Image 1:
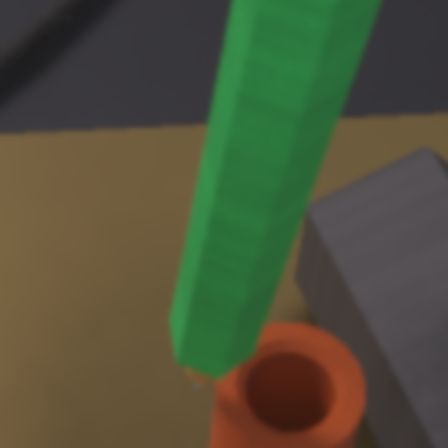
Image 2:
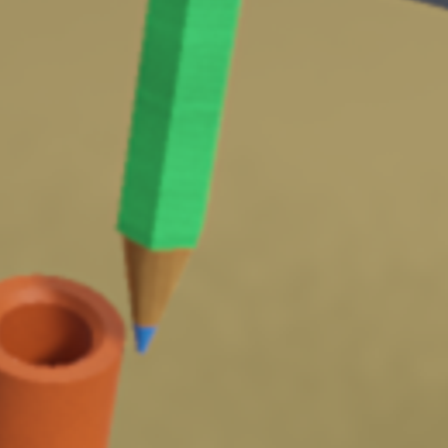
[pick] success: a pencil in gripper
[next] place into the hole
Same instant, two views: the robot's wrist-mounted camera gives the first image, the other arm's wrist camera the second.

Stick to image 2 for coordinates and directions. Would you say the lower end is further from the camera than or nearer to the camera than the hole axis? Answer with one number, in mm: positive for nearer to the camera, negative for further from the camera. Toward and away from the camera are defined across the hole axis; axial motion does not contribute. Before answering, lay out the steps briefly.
Image 2: lower end at [140, 350], hole at [46, 327]
Image 1: lower end at [198, 384], hole at [290, 387]
Let g be the gap along the axis, d the offset away from image 2's camera, and s the offset to the right in image 2
s ≈ 11.7 mm
In image 2 it looks -1.3 mm out along the axis: 0.75 g + 0.66 d - 0.02 s = -1.3
In image 1 it looks -2.0 mm out along the axis: 0.47 g - 0.78 d - 0.41 s = -2.0
Solving: g = 1.1 mm, d = -2.9 mm
=> 2.9
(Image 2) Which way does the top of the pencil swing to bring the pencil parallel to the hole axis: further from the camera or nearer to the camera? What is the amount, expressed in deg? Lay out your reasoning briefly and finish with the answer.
Lower end at [140, 350]
30 mm back along its center line: [175, 126]
If it were straight, that would be at [175, 148]
The difference has a component of 24.9 px further from the camera
At about 5.39 px/mm, that's 24.9 / 5.39 = 4.6 mm
Its top leans asin(4.6 / 30) = 9° that way, so its lower end points nearer to the camera
=> nearer, 9°
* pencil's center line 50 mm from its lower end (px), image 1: [244, 219]
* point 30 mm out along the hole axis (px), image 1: [314, 265]
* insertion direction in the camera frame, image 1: [0.02, 0.55, 0.83]
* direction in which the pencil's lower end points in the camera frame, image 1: [-0.03, 0.42, 0.91]
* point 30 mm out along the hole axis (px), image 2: [71, 125]
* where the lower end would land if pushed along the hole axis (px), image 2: [139, 357]
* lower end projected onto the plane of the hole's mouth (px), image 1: [198, 388]
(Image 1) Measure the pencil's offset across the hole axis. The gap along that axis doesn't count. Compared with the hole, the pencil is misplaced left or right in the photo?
Left
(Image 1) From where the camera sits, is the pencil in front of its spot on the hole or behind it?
in front
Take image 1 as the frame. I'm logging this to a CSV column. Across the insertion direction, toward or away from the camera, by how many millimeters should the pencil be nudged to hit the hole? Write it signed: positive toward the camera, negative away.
-2.2
